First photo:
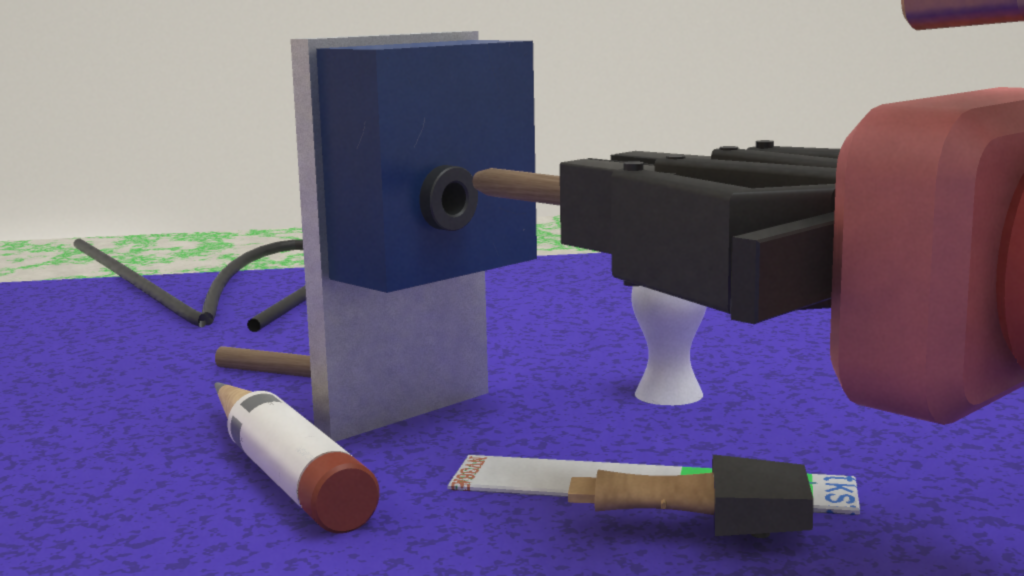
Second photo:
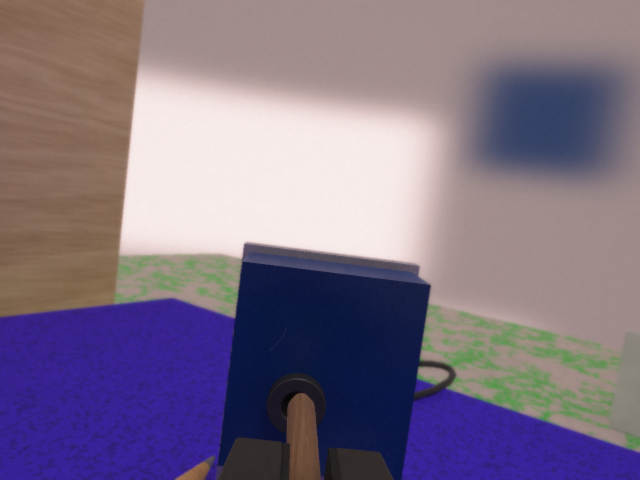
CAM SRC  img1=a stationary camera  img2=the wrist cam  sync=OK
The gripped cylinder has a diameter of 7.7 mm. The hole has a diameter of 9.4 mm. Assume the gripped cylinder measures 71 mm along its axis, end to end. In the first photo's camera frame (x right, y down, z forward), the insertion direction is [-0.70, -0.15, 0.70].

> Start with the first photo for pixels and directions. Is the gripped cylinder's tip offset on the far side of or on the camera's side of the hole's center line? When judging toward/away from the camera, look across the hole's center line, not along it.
camera's side

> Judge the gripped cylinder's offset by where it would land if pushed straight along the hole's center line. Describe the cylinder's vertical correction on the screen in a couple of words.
Move it down

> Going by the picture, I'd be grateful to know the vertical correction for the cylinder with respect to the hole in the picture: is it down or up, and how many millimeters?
Down, 6.0 mm

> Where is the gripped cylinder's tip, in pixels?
(479, 180)

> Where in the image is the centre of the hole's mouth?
(455, 198)

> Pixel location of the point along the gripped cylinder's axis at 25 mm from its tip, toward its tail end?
(543, 188)

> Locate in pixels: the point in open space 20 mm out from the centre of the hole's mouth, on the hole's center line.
(504, 205)

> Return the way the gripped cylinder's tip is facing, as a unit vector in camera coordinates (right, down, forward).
[-0.70, -0.15, 0.70]

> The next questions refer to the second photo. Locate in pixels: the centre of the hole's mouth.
(296, 407)

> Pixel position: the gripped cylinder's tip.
(301, 401)

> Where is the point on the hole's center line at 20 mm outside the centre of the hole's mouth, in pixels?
(296, 438)

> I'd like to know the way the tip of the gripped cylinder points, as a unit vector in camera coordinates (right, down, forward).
[-0.05, -0.09, 1.00]

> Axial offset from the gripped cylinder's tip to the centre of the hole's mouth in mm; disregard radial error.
9.7 mm

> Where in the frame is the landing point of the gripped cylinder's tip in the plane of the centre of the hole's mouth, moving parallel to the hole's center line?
(300, 389)

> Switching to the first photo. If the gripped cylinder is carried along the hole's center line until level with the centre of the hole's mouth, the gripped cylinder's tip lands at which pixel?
(456, 177)

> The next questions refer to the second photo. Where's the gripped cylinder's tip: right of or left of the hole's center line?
right
